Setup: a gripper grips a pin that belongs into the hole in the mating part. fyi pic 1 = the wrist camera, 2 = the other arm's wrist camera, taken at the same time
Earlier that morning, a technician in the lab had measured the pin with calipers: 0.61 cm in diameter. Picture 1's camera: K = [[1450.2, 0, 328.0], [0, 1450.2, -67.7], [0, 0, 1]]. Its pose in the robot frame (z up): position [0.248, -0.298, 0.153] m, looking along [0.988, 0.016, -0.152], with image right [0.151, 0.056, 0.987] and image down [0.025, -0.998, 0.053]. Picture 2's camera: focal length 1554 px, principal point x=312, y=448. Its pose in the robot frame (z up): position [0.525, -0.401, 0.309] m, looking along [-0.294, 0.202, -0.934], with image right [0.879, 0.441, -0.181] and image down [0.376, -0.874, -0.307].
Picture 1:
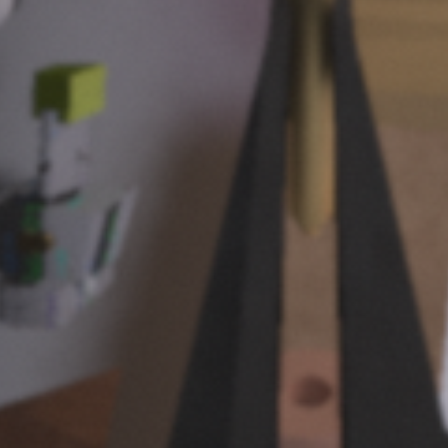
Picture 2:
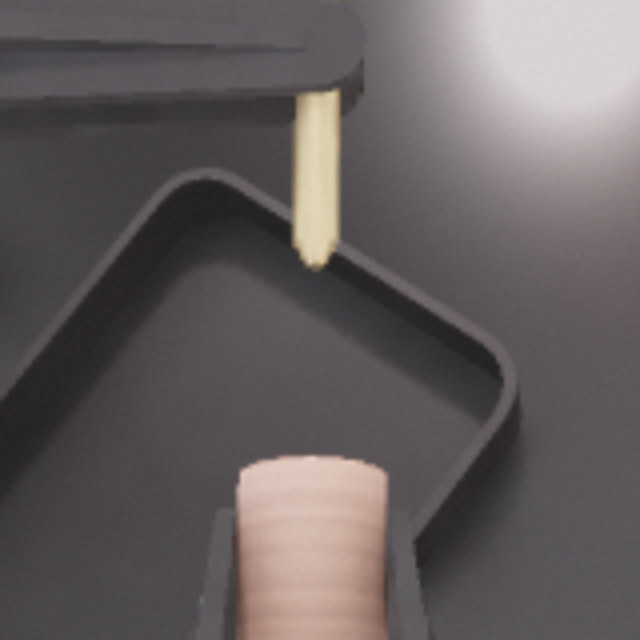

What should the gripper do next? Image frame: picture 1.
It's lined up and straight, so guide it straight in.
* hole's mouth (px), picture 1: x=309, y=391
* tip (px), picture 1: x=310, y=231
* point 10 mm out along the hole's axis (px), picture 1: x=309, y=339
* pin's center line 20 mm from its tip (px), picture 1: x=310, y=112
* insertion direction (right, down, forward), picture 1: [-0.01, 0.91, 0.42]
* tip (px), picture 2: x=315, y=265
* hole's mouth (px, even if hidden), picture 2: x=313, y=477
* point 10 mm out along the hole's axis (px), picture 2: x=313, y=404
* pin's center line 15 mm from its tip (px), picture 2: x=316, y=165
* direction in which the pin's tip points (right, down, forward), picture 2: [-0.01, 0.96, -0.29]
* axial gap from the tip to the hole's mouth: 2.97 cm
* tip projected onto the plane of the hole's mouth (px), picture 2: x=313, y=477
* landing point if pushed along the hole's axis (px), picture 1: x=309, y=391

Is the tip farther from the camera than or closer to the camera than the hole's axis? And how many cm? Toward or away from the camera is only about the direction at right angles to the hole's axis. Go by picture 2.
0.00 cm

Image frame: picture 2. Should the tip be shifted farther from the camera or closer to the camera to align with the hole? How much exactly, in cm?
0.00 cm

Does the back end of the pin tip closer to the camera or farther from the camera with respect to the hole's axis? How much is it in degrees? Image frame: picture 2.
0 degrees
